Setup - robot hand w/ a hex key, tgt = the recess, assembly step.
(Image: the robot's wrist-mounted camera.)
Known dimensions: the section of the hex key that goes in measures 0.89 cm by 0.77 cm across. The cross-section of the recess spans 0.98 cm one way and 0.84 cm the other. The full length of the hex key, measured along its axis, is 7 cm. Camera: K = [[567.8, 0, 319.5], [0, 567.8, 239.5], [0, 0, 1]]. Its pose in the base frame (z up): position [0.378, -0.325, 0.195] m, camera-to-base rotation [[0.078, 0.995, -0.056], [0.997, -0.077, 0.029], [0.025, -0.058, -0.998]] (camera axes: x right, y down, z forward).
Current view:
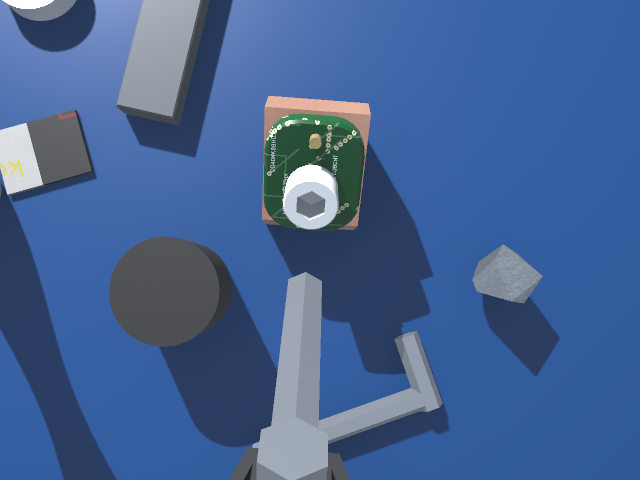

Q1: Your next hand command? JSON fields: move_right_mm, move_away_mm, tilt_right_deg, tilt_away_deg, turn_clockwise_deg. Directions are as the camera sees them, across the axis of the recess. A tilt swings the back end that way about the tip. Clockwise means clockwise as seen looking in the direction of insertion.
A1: {"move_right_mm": 0.0, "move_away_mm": 0.1, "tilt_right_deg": 0, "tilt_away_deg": 0, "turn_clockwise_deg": 0}

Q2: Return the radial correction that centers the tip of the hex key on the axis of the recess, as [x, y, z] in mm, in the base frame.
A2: [0.1, 0.0, 0.0]

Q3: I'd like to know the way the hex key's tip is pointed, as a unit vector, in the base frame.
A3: [-0.54, 0.08, -0.84]

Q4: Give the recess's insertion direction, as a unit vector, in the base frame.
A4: [-0.54, 0.08, -0.84]

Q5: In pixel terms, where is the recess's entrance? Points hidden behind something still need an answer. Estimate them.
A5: (310, 205)

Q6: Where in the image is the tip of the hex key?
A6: (304, 286)

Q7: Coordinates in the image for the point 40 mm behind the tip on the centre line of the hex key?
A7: (295, 418)

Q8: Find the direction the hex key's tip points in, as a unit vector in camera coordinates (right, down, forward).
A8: [0.02, -0.49, 0.87]

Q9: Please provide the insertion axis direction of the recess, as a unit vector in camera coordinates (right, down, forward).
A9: [0.02, -0.49, 0.87]

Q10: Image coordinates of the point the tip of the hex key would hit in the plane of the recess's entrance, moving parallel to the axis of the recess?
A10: (310, 205)

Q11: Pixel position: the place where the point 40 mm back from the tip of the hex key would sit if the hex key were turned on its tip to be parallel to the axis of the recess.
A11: (295, 418)
